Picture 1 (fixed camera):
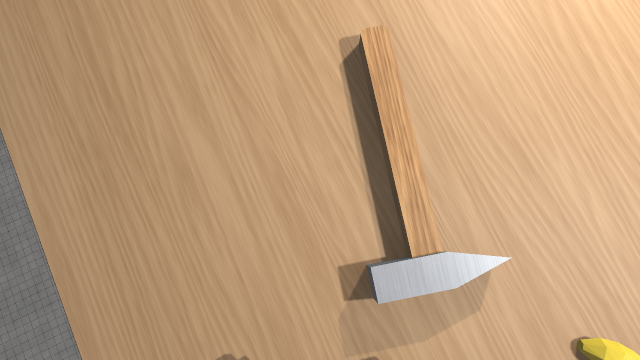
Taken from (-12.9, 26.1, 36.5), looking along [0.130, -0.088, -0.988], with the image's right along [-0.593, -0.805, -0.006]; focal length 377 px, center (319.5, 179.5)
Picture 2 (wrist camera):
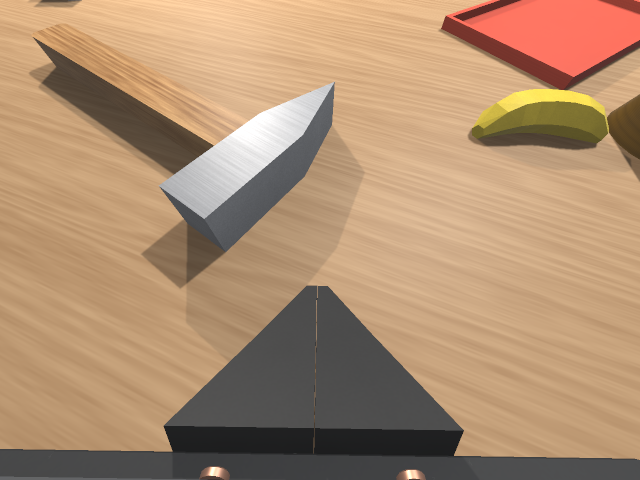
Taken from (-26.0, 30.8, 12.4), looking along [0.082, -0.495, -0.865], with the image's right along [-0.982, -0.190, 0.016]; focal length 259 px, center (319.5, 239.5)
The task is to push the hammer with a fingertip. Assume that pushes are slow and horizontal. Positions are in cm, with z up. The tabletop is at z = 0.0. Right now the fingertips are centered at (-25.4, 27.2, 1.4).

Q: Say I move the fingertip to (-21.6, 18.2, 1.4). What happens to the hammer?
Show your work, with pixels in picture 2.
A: The push goes from (317, 295) to (285, 144).
In picture 2, it goes mostly up.
The center of mass is at (244, 155).
The push's line passes right of the center of mass.
Pushing up, right of the center of mass, turns it counterclockwise.
Answer: It slides, and turns counterclockwise by about 10° (seen from above).

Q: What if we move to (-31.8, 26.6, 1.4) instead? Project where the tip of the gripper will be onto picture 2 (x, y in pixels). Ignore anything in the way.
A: (465, 309)
